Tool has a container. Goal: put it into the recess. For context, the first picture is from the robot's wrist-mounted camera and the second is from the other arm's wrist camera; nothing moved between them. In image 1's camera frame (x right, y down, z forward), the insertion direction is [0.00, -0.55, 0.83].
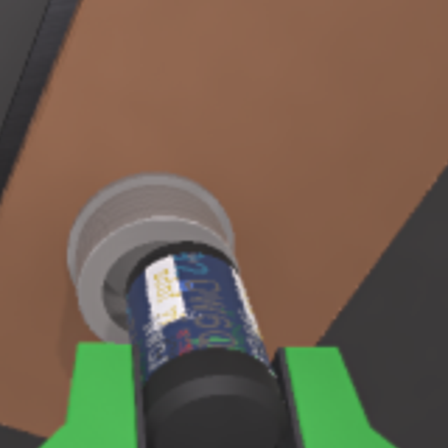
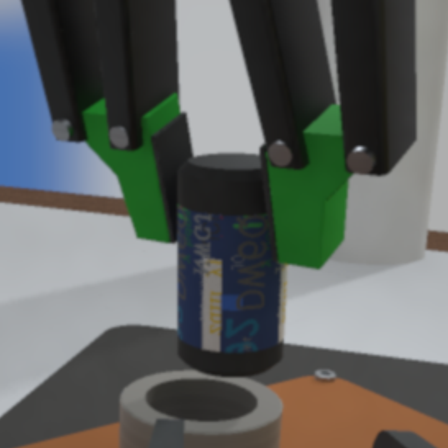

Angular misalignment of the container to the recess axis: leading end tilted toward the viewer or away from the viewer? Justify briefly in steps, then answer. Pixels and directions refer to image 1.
If it were straight, the container would be seen about 32° from end-on
It's seen about 34° from end-on
Its tail end leans 34 - 32 = 2° away from the viewer, so its leading end points toward the viewer
So: Toward

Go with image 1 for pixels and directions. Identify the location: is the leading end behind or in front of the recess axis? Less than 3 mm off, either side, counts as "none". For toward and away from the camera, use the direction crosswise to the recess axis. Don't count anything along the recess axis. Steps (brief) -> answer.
Image 1: leading end at (180, 285), recess at (158, 291)
Image 2: leading end at (229, 360), recess at (201, 398)
Let g be the gap along the axis, d the offset away from image 1's camera, and s the offset to the right in image 1
s ≈ 4.8 mm
In image 1 it looks -0.2 mm out along the axis: 0.52 g + 0.85 d - 0.02 s = -0.2
In image 2 it looks 8.7 mm out along the axis: 0.92 g - 0.37 d - 0.08 s = 8.7
Solving: g = 7.9 mm, d = -4.9 mm
So: In front
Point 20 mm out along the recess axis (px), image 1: (170, 344)
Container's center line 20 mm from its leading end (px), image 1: (194, 345)
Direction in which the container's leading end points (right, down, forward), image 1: [0.01, -0.59, 0.80]
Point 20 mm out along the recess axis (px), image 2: (205, 310)
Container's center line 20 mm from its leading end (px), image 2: (232, 273)
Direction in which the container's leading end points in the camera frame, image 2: [0.00, 0.95, 0.32]
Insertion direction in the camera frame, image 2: [-0.04, 0.96, 0.28]
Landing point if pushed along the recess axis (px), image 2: (227, 393)
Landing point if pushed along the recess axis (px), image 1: (175, 267)

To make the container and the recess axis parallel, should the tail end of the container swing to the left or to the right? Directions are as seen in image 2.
Right

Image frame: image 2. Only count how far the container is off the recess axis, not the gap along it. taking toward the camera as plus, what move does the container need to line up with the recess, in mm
+3.8 mm

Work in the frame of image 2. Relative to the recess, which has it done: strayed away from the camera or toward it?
away
